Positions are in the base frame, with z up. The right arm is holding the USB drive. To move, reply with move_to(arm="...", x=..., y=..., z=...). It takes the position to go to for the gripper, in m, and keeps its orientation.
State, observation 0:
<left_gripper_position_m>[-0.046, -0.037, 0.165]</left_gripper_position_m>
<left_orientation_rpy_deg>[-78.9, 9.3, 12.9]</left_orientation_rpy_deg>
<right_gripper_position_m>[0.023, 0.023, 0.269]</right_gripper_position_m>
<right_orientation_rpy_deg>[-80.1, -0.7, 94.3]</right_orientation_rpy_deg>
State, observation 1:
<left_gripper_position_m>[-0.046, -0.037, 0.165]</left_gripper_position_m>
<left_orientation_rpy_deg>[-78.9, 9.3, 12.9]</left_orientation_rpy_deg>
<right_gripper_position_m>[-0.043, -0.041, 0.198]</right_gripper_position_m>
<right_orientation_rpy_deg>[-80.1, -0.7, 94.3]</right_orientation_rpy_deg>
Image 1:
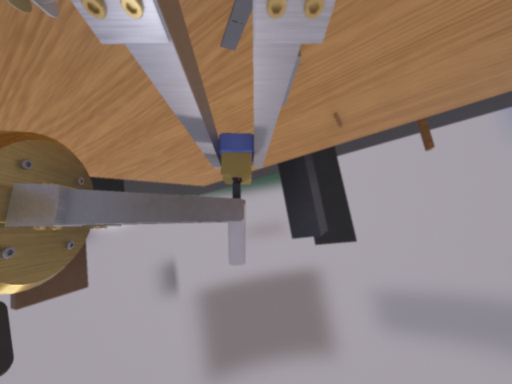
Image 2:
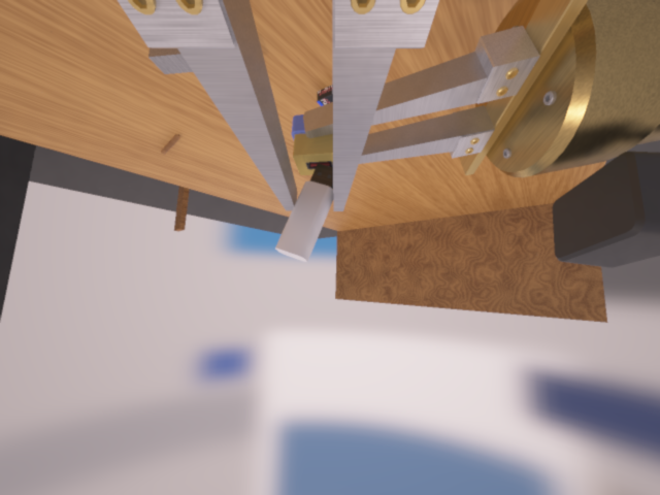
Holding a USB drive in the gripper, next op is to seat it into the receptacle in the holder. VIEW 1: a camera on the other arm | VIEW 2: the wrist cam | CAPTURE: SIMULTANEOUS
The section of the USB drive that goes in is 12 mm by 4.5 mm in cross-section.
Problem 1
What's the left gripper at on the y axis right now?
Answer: -0.037 m

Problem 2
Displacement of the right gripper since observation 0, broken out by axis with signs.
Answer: [-0.066, -0.064, -0.071]

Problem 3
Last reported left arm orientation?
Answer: [-78.9, 9.3, 12.9]
